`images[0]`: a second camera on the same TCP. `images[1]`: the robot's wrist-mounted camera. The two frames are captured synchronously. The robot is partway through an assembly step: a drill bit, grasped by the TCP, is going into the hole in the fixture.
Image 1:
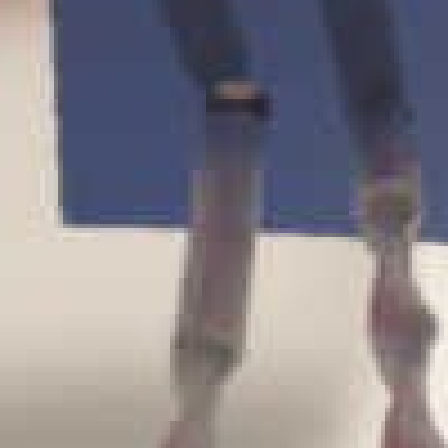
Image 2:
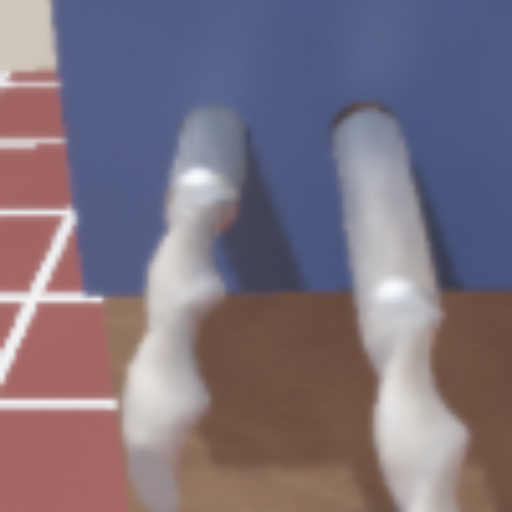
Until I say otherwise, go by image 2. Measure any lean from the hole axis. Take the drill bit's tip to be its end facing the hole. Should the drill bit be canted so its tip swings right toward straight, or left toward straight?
Right
